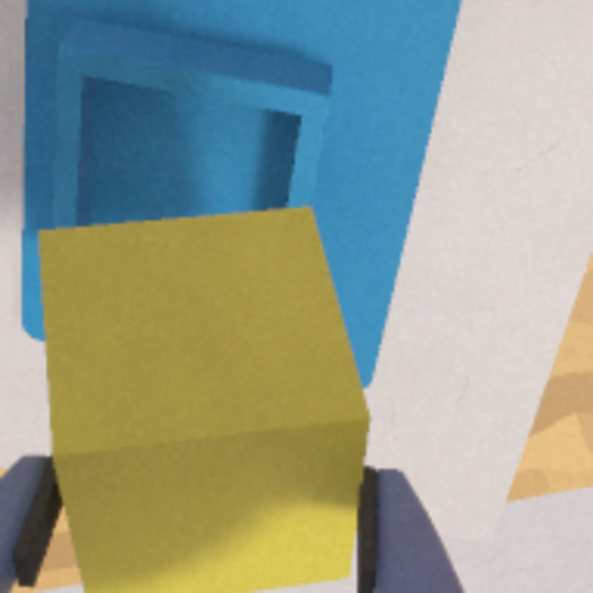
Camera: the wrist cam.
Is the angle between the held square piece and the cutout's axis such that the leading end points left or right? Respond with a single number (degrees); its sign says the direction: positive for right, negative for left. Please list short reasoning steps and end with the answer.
Leading end at [184, 313]
30 mm back along its center line: [207, 455]
If it were straight, that would be at [157, 415]
The difference has a component of 61.3 px right
At about 6.77 px/mm, that's 61.3 / 6.77 = 9.1 mm
Its back end leans asin(9.1 / 30) = 18° that way, so its leading end points left
Final answer: -18

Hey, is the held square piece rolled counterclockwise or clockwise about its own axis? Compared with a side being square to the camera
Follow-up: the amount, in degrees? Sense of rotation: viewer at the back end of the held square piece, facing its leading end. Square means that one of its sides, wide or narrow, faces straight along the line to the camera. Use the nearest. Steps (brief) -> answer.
Across its leading end, its midline runs from [57, 327] to [306, 301]
Square to the camera, that would run from [58, 332] to [306, 295]
So it's rolled about 4° clockwise
Final answer: 4° clockwise

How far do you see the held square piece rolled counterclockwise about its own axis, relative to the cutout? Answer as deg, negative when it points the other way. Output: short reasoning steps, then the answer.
Across its leading end, its midline runs from [57, 327] to [306, 301]
Matched to the cutout, that would run from [56, 314] to [304, 313]
So it's rolled about 8° counterclockwise
Final answer: 8

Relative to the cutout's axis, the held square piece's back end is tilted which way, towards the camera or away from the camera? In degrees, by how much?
12° away

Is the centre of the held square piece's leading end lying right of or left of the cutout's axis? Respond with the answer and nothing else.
right

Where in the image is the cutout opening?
[182, 197]

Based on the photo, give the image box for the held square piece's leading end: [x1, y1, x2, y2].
[37, 206, 311, 407]

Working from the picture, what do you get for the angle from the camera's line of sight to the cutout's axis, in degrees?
25

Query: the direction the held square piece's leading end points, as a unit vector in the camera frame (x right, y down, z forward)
[-0.20, -0.78, 0.59]

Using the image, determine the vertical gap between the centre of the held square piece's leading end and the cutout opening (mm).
46.5

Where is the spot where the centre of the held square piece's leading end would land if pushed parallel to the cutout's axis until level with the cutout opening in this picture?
[214, 199]
